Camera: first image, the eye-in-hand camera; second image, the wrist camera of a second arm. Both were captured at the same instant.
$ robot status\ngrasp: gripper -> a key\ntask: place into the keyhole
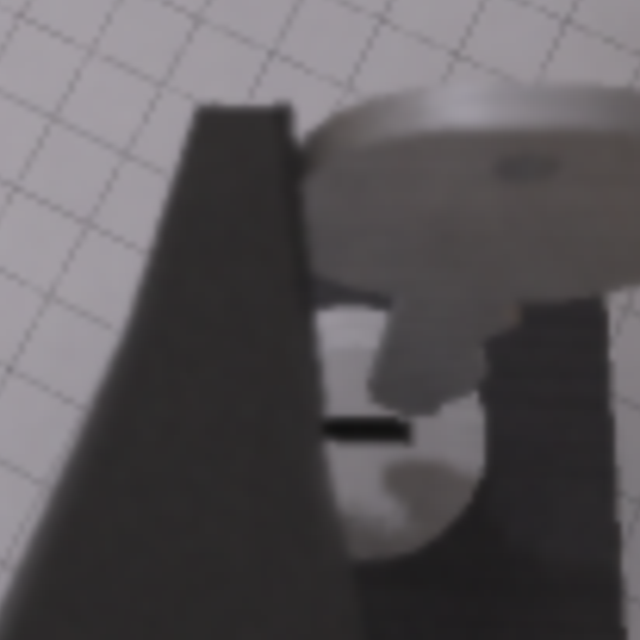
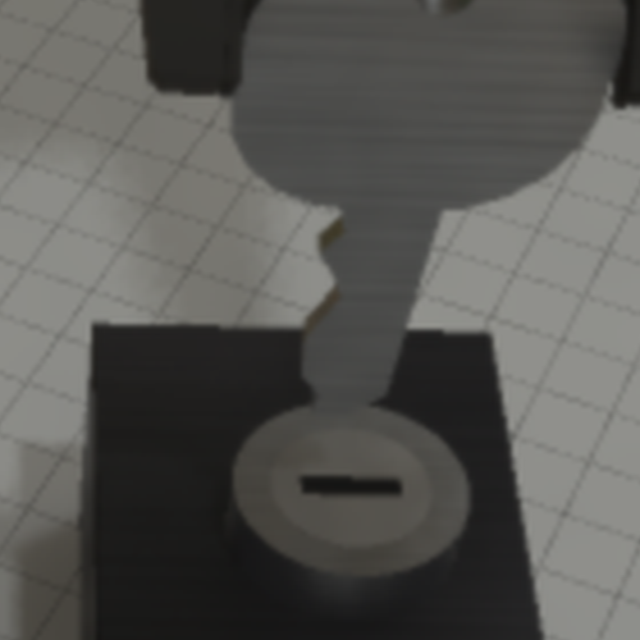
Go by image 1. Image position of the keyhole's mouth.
(358, 430)

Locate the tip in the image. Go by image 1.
(418, 404)

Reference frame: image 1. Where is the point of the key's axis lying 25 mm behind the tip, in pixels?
(465, 289)

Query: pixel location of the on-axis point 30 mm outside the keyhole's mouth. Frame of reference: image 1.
(408, 364)

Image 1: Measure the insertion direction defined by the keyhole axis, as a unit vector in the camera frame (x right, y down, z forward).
[0.09, 0.33, 0.94]

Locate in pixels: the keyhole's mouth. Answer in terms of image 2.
(351, 486)

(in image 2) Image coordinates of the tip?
(328, 406)

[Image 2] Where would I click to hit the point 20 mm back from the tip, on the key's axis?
(369, 254)

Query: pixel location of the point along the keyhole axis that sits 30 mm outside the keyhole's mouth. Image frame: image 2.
(407, 228)

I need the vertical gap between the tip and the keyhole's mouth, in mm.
10.6

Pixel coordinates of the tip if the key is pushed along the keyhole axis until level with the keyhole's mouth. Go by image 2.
(311, 490)

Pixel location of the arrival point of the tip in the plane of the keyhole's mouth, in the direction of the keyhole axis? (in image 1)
(400, 425)

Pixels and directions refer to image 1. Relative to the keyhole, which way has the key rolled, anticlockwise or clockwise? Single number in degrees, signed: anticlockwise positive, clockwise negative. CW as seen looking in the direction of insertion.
0.0

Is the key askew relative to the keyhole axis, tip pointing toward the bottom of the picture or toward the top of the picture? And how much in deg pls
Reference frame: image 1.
9.0° down

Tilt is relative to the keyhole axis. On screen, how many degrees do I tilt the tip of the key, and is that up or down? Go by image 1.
9.0°, up

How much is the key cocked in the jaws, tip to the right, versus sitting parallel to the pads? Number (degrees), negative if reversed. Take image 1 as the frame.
0.0
